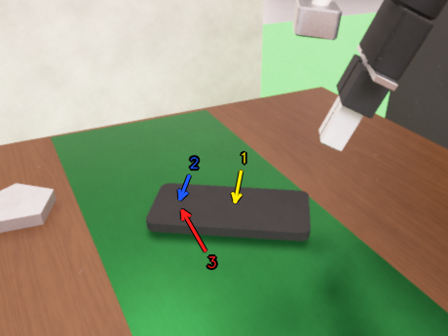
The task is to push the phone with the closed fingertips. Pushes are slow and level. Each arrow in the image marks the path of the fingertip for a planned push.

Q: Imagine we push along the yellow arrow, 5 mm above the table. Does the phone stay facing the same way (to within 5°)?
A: Yes.
